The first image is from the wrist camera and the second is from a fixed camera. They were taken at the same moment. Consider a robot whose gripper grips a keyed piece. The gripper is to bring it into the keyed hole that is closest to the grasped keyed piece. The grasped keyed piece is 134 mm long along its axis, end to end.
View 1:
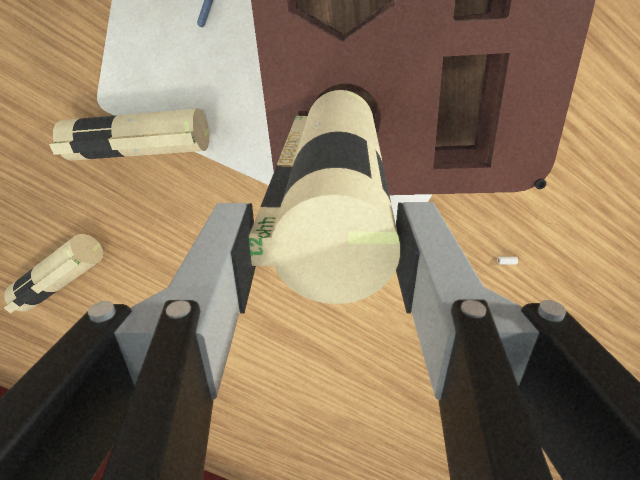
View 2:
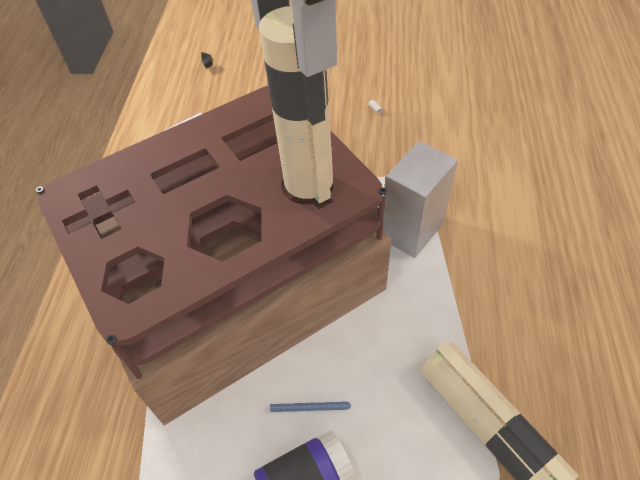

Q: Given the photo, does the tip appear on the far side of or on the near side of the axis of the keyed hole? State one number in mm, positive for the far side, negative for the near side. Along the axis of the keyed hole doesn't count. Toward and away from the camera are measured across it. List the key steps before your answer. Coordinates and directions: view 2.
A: View 2: tip at [308, 180], keyed hole at [307, 184]
View 1: tip at [340, 124], keyed hole at [344, 120]
Let g be the gap along the axis, d the offset away from view 2's camera, and s the offset to the right in view 2
s ≈ 1.3 mm
In view 2 it looks 3.0 mm out along the axis: 0.67 g + 0.75 d = 3.0
In view 1 it looks -2.5 mm across the axis (right is positive): 0.92 d - 0.38 s = -2.5
Solving: g = 6.9 mm, d = -2.2 mm
=> -2.2

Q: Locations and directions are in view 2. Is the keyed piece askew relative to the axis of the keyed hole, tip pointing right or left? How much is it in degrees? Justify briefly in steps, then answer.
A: Tip at [308, 180]
50 mm back along its center line: [303, 131]
If it were straight, that would be at [304, 132]
The difference has a component of 1.3 px left
At about 1.43 px/mm, that's 1.3 / 1.43 = 0.9 mm
Its rear end leans asin(0.9 / 50) = 1° that way, so its tip points right
=> 1° right

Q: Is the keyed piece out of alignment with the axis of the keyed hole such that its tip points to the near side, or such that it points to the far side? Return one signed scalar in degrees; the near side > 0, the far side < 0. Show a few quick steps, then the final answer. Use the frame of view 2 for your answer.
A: Tip at [308, 180]
50 mm back along its center line: [303, 131]
If it were straight, that would be at [304, 132]
The difference has a component of 0.7 px to the far side
At about 0.99 px/mm, that's 0.7 / 0.99 = 0.7 mm
Its rear end leans asin(0.7 / 50) = 1° that way, so its tip points to the near side
=> 1

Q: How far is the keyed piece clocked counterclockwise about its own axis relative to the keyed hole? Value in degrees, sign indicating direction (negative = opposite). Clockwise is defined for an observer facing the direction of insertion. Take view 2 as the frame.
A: -3
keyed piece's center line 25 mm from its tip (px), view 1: [339, 138]
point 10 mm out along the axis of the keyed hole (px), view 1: [344, 126]
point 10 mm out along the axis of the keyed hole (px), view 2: [306, 175]
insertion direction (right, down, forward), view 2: [0.04, 0.59, 0.81]
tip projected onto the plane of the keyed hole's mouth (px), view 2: [309, 186]
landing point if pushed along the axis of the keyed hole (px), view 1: [340, 121]
